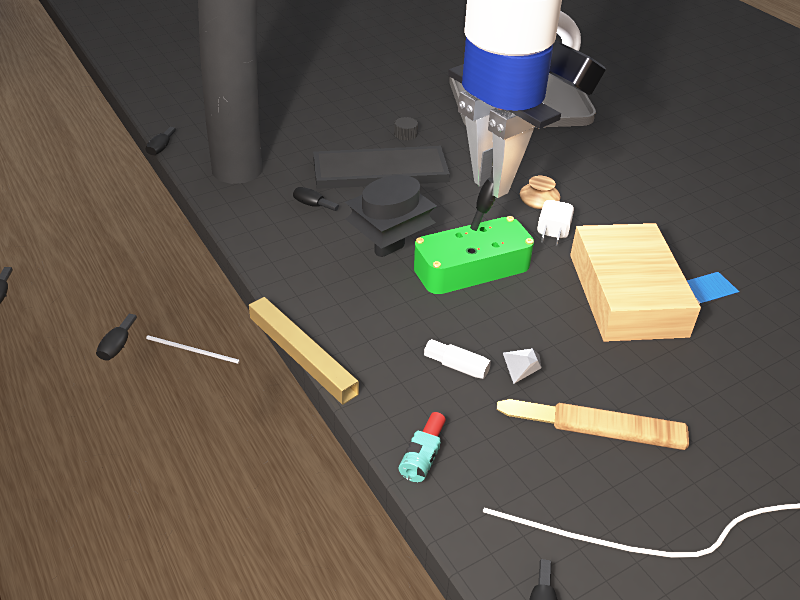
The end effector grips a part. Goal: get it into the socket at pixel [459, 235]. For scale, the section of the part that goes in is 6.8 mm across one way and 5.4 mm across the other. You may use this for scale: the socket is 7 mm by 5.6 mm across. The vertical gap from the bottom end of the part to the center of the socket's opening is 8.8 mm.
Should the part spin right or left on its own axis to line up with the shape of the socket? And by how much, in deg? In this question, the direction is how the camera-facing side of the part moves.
Can't tell exactly from this view: somewhere between 5° left and 42° right. A closer look or another angle would help.
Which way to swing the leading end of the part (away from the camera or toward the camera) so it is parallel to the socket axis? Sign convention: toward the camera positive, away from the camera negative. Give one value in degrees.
-13
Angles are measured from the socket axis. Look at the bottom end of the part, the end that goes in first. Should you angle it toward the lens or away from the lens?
away
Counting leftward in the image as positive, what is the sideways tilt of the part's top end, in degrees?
-15°
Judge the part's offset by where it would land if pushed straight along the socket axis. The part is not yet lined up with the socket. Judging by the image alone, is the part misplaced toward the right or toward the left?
Toward the right
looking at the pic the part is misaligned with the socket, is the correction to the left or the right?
to the left
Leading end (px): (473, 228)
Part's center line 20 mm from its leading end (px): (482, 207)
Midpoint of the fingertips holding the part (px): (490, 188)
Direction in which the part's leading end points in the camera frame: [-0.31, 0.82, 0.49]
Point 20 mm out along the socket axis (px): (461, 215)
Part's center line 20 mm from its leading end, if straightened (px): (476, 208)
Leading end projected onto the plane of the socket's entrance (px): (472, 237)
